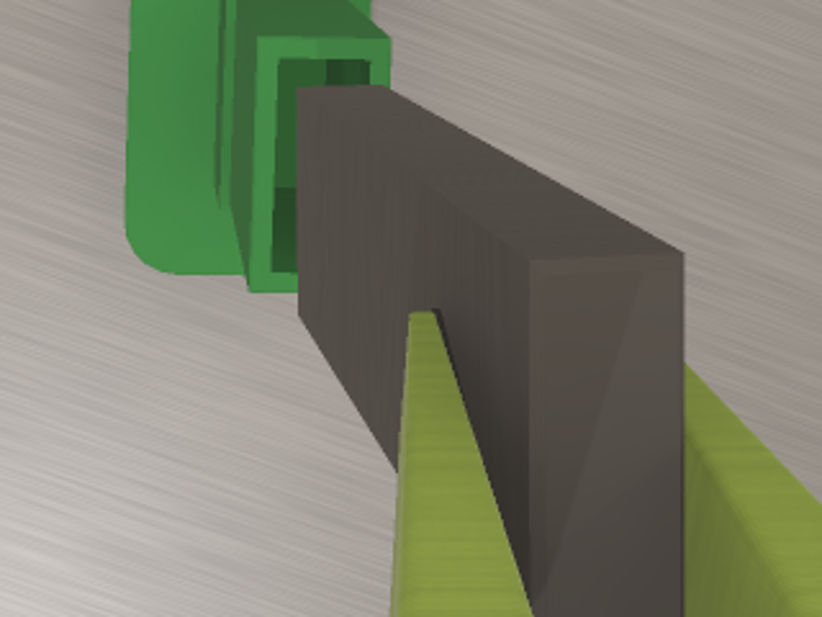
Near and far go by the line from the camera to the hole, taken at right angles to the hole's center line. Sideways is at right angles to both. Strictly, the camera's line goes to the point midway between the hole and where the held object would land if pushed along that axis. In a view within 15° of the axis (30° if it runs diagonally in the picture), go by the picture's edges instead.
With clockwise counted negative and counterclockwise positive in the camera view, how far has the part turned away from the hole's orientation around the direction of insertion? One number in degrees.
+2°

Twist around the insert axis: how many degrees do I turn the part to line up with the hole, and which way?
2°, clockwise

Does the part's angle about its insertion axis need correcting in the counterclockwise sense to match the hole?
No.

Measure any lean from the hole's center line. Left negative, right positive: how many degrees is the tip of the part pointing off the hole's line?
-6°

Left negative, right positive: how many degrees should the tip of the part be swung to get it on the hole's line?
6°
